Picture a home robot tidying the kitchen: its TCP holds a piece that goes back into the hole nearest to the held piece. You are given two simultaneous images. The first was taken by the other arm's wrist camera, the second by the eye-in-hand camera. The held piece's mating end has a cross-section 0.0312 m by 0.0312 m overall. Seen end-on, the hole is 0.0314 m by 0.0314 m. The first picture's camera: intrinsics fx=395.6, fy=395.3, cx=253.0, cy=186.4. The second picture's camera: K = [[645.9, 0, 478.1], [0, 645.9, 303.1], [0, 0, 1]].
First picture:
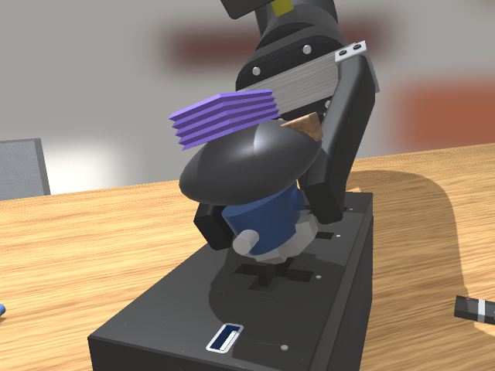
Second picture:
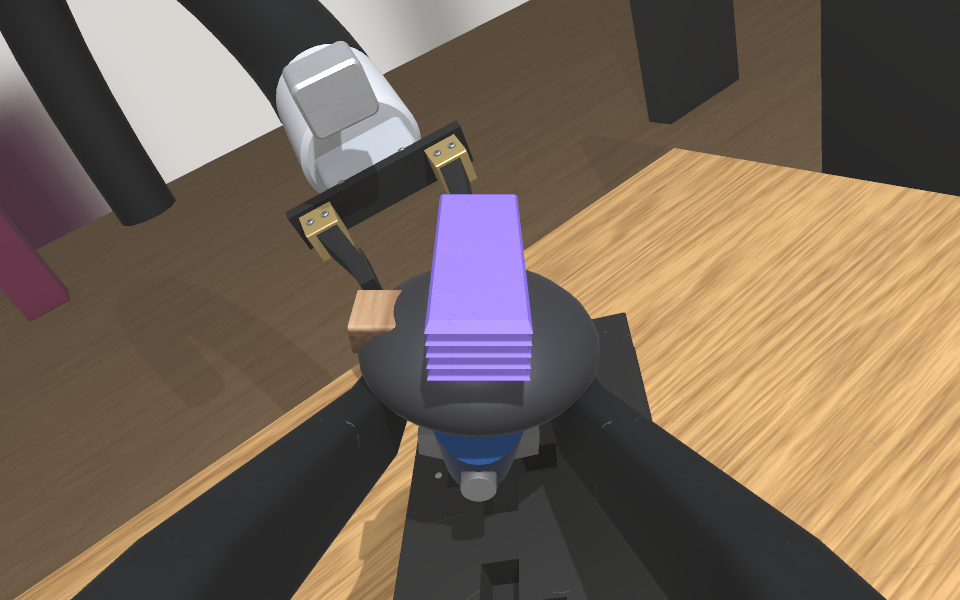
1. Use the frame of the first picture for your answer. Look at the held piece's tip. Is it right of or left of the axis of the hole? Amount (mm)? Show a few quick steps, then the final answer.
Tip at (284, 256), hole at (273, 272)
Gap along the axis ≈ 6.9 mm
Pushed straight in, it lands at (284, 271)
Its miss has a component of 11.6 px right
Scale that way ≈ 2.48 px/mm
Offset = 11.6 / 2.48 = 4.7 mm
So: Right, 4.7 mm
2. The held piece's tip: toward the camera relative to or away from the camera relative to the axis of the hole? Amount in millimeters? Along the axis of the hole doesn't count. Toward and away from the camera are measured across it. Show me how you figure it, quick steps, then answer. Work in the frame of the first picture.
The first picture: tip at (284, 256), hole at (273, 272)
The second picture: tip at (478, 456), hole at (501, 465)
Let g be the gap along the axis, d the offset away from the first picture's camera, and s the offset to the right in the first picture
s ≈ 4.7 mm
In the first picture it looks 6.1 mm out along the axis: 0.9 g + 0.44 d - 0.01 s = 6.1
In the second picture it looks 4.7 mm out along the axis: 0.68 g - 0.73 d = 4.7
Solving: g = 6.9 mm, d = -0.1 mm
So: Toward, 0.1 mm
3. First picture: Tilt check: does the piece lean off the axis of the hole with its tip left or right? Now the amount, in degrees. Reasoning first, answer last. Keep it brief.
Tip at (284, 256)
50 mm back along its center line: (241, 137)
If it were straight, that would be at (279, 130)
The difference has a component of 38.5 px left
At about 2.66 px/mm, that's 38.5 / 2.66 = 14.5 mm
Its upper end leans asin(14.5 / 50) = 17° that way, so its tip points right
So: Right, 17 deg
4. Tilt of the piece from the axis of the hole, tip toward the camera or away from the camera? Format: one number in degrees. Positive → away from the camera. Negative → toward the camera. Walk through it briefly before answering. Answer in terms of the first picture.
If it were straight, the piece would be seen about 66° from end-on
It's seen about 71° from end-on
Its upper end leans 71 - 66 = 5° away from the camera, so its tip points toward the camera
So: -5
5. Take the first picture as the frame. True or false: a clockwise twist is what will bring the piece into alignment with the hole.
True
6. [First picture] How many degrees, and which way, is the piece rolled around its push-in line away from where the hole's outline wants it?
3° counterclockwise.
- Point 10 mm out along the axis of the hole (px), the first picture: (272, 249)
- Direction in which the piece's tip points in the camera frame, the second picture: [0.00, 0.82, 0.57]
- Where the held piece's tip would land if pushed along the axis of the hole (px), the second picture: (485, 472)
